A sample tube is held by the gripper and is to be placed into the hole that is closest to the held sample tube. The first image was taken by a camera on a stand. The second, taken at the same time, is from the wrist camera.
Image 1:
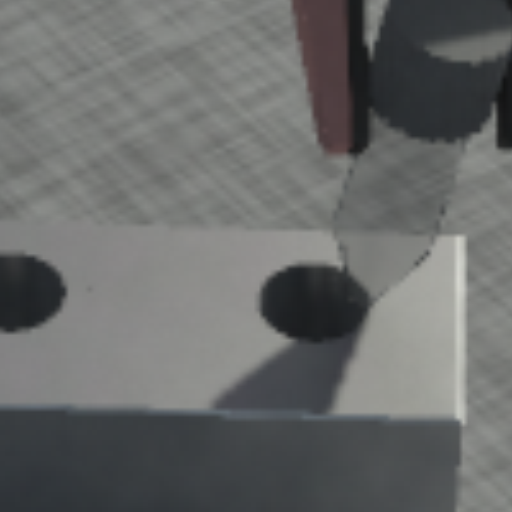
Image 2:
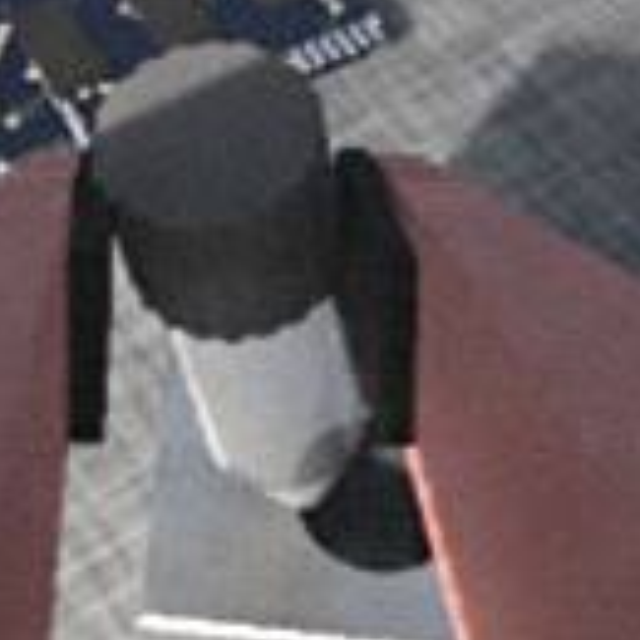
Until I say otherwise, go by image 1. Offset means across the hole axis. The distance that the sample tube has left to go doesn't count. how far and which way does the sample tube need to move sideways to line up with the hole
6 mm left
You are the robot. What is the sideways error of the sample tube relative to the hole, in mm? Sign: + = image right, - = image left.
+6 mm
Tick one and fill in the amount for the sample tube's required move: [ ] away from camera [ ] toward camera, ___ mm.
Toward camera, 1 mm
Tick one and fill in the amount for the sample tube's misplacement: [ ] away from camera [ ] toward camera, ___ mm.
Away from camera, 1 mm
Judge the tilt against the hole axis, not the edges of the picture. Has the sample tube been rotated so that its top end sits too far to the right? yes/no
yes
